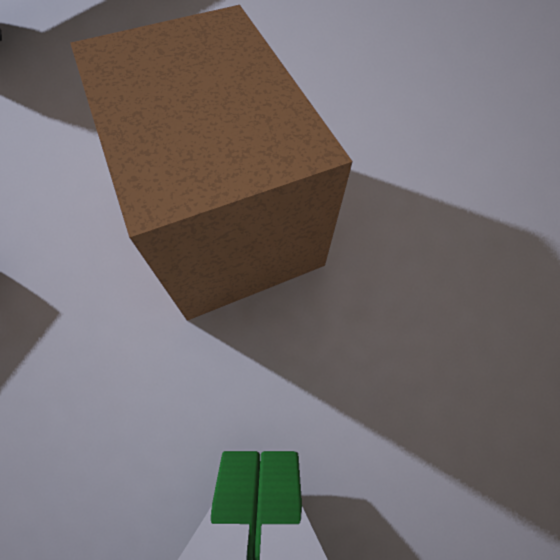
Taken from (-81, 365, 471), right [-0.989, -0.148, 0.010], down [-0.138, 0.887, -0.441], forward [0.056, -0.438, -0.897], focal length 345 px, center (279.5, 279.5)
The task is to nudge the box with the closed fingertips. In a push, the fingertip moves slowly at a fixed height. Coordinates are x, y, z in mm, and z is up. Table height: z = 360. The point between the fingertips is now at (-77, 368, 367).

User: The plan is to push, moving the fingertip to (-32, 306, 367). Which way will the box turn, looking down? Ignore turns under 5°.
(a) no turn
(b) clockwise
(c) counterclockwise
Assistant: b

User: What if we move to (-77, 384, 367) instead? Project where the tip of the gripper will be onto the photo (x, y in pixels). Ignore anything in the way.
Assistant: (249, 532)

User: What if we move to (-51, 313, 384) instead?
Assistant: (201, 241)
